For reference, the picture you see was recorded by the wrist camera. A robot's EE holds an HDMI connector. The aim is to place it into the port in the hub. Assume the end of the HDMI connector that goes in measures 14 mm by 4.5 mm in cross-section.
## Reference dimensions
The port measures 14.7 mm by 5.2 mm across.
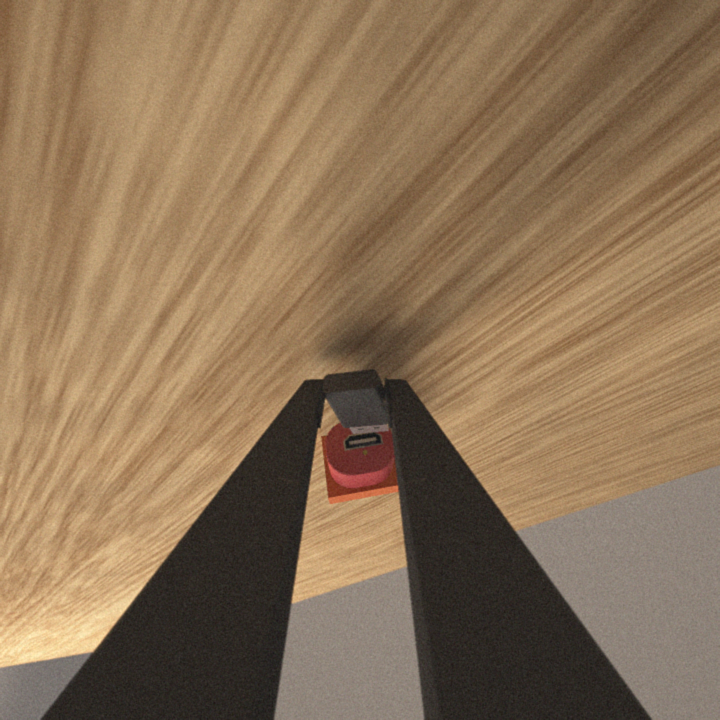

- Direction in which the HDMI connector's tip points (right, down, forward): [0.20, 0.55, 0.81]
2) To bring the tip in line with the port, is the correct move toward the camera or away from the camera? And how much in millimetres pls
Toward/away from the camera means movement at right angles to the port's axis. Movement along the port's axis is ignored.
Toward, 1.5 mm
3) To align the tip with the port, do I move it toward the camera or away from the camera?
Toward
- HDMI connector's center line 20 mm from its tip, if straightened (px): (371, 400)
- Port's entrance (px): (362, 440)
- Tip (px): (370, 427)
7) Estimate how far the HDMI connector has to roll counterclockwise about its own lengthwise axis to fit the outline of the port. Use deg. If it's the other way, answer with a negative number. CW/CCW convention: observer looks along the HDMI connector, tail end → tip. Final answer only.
10
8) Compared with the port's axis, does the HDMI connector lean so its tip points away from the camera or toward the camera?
Away
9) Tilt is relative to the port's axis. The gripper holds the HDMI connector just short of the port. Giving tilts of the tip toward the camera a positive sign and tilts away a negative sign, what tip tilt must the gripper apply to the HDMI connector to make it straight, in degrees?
+4°
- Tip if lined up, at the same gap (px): (362, 430)
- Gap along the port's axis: 8.5 mm
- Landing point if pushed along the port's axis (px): (370, 436)
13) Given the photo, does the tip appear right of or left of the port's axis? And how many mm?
Right, 3.1 mm
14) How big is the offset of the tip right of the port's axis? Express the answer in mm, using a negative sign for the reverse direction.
3.1
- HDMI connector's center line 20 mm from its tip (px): (360, 404)
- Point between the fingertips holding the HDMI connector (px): (355, 383)
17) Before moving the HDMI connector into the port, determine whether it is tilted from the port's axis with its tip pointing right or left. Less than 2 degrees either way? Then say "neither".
Right
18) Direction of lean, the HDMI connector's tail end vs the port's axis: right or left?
Left
